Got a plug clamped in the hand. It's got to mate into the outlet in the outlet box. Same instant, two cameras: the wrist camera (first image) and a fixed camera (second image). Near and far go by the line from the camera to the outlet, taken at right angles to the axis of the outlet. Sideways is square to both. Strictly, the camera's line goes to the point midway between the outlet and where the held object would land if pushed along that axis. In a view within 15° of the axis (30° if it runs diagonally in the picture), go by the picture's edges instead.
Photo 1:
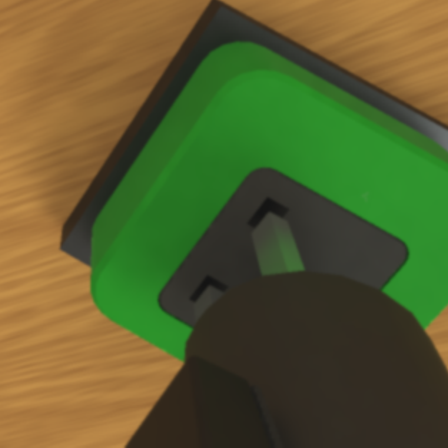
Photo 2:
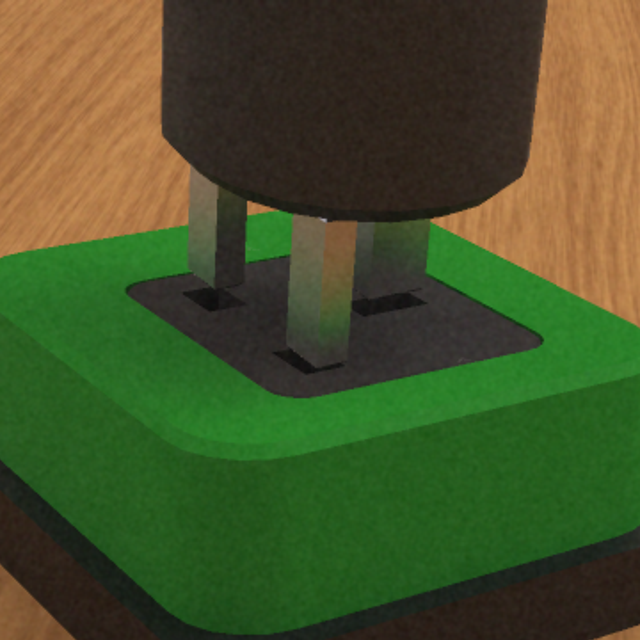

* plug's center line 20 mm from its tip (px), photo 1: (303, 366)
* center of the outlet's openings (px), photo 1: (277, 278)
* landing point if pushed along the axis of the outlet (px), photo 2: (333, 314)
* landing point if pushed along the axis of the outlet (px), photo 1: (277, 280)

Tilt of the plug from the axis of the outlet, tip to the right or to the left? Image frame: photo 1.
right
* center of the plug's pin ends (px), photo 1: (279, 284)
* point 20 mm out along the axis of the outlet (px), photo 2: (332, 146)

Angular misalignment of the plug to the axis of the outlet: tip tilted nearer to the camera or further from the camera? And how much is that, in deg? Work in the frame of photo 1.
nearer, 3 degrees

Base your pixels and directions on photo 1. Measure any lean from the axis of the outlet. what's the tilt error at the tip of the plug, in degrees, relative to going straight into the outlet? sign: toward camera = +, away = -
+3°

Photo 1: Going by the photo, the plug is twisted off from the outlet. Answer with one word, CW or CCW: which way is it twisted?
CCW

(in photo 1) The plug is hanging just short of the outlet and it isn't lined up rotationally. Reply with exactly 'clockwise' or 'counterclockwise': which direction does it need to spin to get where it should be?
clockwise
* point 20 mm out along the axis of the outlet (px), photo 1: (307, 350)
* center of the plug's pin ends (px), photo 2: (334, 301)
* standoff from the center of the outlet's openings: 1.6 mm
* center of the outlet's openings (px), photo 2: (330, 314)
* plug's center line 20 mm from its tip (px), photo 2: (345, 139)

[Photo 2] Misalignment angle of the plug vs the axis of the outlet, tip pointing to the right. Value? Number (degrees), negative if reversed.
-3
